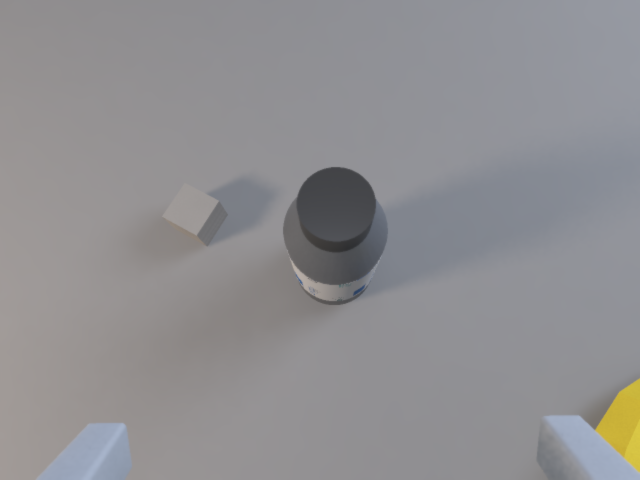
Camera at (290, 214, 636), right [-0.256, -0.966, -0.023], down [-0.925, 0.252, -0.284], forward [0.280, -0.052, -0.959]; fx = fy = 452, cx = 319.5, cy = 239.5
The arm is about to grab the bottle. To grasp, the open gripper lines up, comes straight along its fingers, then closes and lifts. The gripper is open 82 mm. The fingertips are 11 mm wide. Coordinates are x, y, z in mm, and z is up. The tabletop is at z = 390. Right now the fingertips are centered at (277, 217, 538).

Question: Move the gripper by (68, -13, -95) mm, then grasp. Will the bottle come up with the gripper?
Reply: Yes.
